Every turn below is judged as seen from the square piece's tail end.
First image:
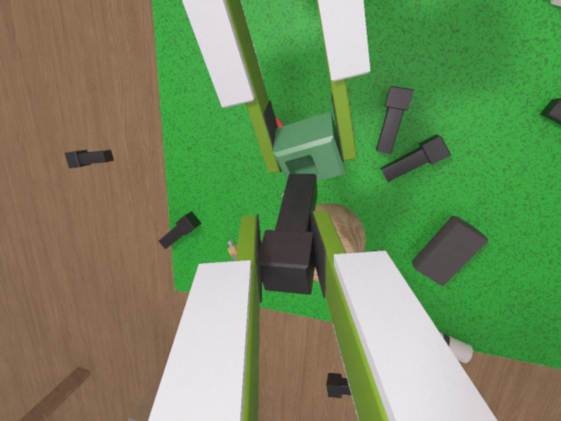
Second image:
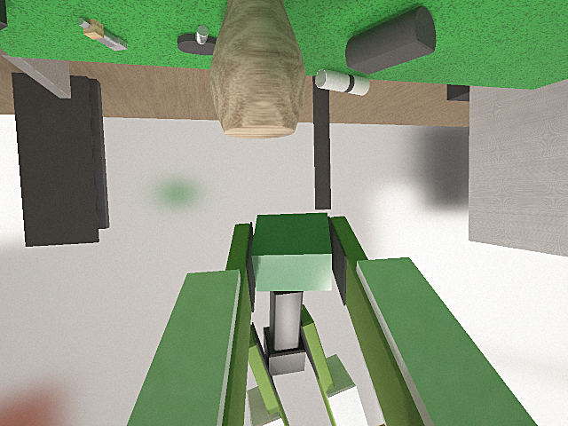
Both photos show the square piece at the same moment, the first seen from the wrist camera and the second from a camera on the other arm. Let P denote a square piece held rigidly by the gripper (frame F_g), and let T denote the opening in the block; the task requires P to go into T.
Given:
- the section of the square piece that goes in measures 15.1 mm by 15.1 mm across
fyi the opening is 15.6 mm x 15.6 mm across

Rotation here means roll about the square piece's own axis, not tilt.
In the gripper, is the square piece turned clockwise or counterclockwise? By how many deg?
counterclockwise, 5 degrees

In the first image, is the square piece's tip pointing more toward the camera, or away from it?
away
